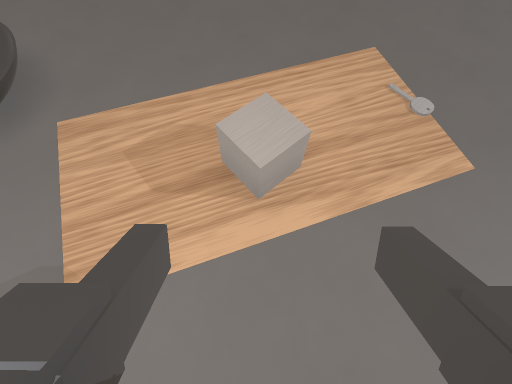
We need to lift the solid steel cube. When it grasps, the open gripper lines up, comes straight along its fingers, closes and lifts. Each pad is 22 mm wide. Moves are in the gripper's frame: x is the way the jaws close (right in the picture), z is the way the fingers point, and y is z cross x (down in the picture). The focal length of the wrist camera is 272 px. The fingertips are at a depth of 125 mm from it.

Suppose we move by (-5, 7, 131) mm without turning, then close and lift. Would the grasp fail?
Yes

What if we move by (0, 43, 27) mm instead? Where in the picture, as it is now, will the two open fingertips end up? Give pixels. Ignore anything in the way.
(189, 285) and (346, 286)

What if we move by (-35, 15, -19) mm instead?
(72, 301) and (305, 302)

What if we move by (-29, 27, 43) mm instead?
(147, 247) and (296, 248)

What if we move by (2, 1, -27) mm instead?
(153, 283) and (411, 285)

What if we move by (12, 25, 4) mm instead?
(200, 284) and (388, 286)

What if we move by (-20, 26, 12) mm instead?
(141, 276) and (321, 277)

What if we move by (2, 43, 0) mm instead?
(180, 318) and (366, 319)

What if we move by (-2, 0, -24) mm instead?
(146, 276) and (398, 278)
